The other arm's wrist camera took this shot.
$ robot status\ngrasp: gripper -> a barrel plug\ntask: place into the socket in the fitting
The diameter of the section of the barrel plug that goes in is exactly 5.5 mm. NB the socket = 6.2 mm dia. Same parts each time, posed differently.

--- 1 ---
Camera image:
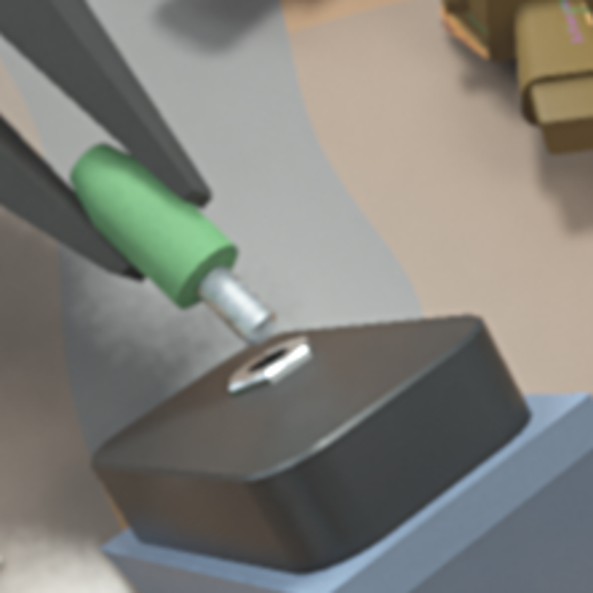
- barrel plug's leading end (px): (265, 333)
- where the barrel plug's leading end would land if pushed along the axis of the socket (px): (279, 356)
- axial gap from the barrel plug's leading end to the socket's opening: 3.5 mm

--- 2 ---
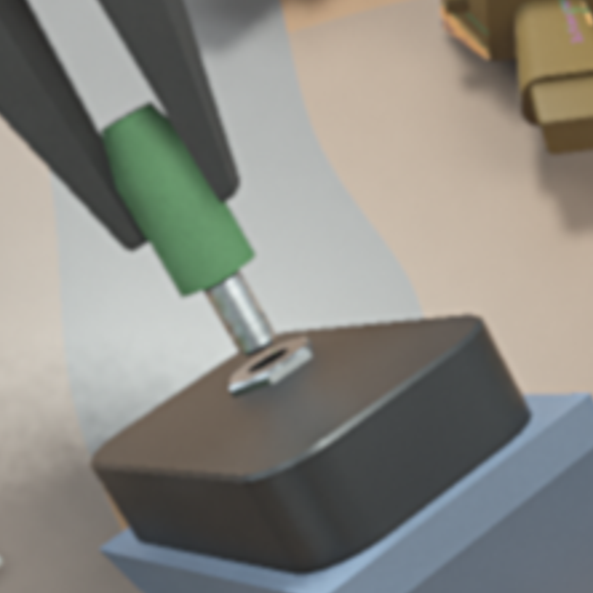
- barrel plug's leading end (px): (260, 348)
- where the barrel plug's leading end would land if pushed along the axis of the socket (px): (267, 360)
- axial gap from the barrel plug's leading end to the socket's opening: 1.9 mm

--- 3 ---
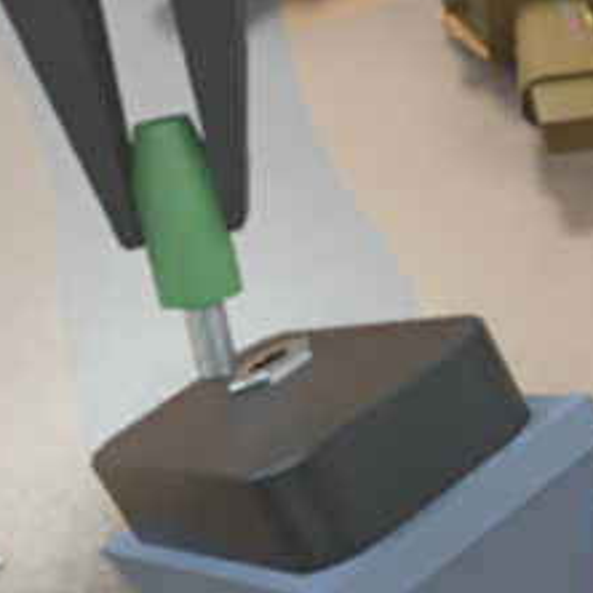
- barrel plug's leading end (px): (219, 377)
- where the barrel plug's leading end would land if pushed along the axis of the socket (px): (223, 383)
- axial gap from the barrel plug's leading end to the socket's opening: 0.9 mm

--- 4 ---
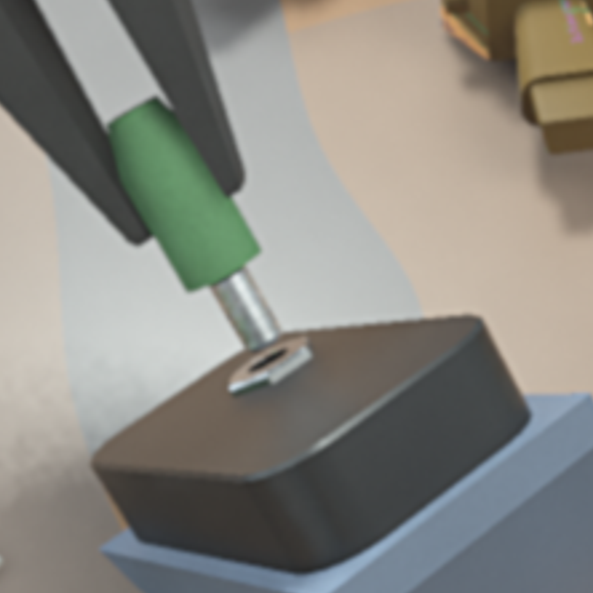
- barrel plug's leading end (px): (266, 344)
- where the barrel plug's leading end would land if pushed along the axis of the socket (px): (274, 359)
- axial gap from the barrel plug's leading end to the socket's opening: 2.2 mm

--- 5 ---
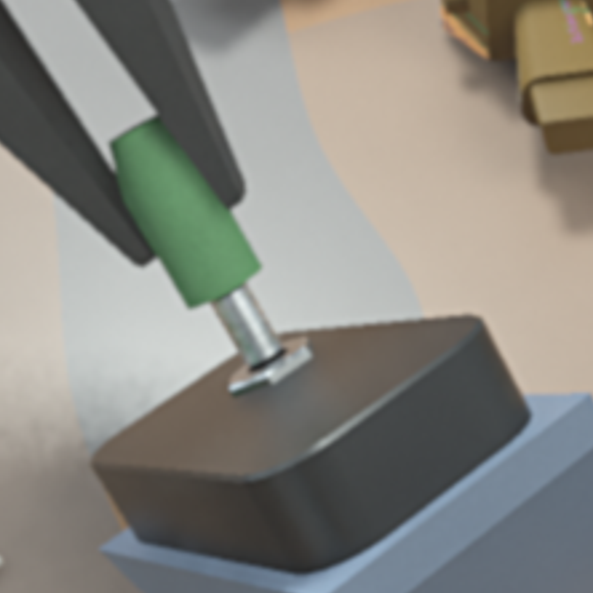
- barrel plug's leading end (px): (266, 360)
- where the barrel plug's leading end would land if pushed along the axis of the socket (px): (267, 361)
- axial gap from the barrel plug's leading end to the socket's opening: 0.2 mm
